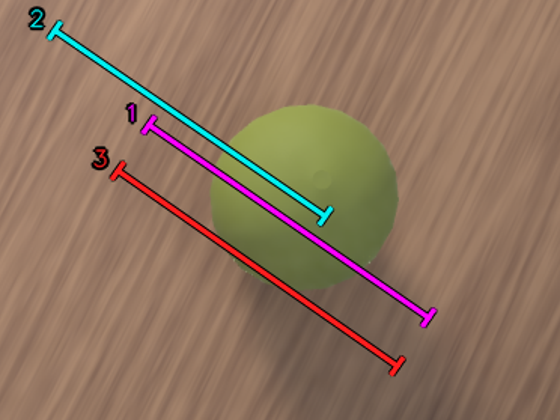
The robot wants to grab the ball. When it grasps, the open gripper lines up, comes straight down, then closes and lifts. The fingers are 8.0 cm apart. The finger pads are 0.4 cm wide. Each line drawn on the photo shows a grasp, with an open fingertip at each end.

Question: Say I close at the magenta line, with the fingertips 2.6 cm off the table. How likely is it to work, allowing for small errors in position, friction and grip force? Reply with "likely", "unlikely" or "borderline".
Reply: likely
